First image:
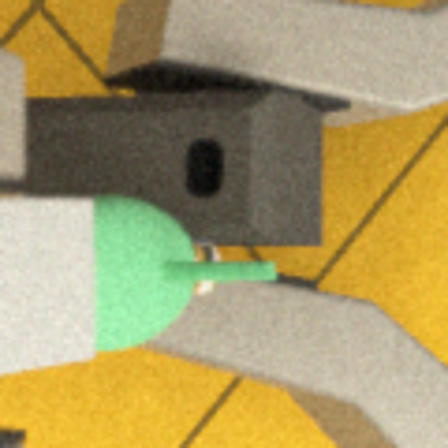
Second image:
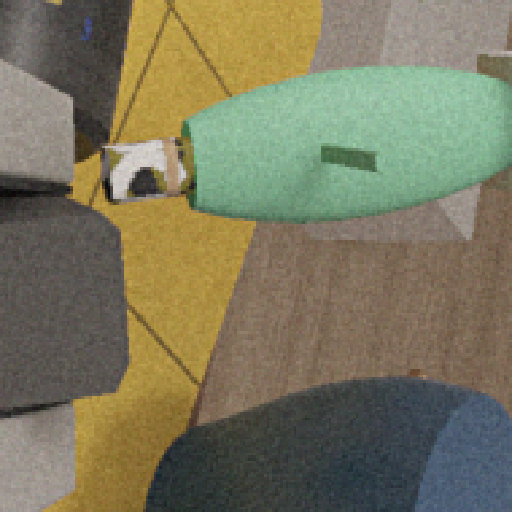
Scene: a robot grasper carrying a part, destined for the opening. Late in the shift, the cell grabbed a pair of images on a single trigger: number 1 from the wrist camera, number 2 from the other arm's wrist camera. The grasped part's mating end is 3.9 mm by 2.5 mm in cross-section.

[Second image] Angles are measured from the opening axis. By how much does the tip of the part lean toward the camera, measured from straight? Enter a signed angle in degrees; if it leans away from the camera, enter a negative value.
2°
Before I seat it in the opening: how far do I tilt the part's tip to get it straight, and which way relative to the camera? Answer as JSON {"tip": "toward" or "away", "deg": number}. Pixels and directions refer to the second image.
{"tip": "away", "deg": 2}
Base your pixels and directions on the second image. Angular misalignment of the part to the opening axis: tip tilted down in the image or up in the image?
down
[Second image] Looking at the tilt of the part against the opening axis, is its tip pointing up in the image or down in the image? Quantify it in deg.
down, 2°
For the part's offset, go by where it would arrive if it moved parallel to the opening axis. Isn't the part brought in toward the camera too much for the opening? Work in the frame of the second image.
Yes
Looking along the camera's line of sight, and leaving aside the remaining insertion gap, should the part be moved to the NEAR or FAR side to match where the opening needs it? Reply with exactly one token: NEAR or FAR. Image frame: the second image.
FAR
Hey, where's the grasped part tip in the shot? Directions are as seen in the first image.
(203, 266)
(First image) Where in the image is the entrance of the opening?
(203, 168)
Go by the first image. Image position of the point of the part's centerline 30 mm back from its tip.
(38, 278)
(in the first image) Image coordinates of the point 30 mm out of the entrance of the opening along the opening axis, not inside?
(57, 147)
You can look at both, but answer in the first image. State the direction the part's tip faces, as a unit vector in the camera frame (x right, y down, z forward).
[0.43, -0.03, 0.90]
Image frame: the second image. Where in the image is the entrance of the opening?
(111, 287)
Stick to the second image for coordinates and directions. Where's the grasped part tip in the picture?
(106, 175)
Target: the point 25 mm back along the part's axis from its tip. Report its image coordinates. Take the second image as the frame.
(444, 132)
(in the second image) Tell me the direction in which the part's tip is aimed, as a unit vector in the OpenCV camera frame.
[-0.96, 0.14, -0.26]
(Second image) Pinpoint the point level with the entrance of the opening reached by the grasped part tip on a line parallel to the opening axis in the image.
(103, 176)
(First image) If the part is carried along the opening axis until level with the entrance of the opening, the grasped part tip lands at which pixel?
(203, 266)
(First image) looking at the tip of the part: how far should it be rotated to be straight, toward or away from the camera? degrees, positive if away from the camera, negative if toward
+2°
